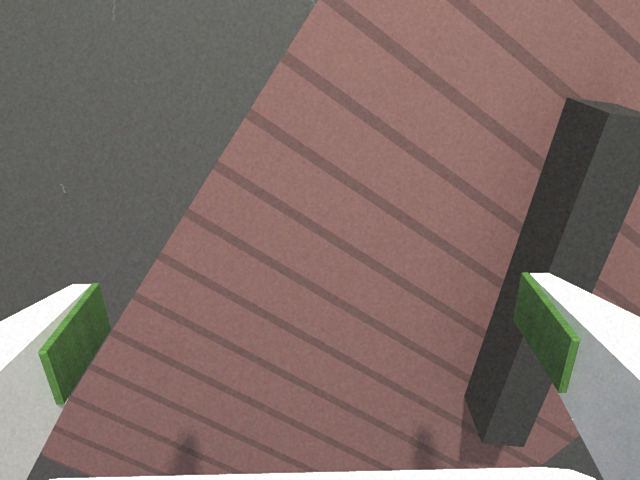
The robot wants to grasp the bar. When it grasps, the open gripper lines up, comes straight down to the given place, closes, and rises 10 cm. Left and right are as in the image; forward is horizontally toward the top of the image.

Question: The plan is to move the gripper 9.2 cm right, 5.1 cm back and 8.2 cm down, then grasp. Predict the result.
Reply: It's held firmly, and lifts cleanly.

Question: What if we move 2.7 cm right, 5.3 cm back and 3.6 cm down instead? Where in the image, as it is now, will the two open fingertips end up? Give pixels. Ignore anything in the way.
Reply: (244, 370) and (526, 363)
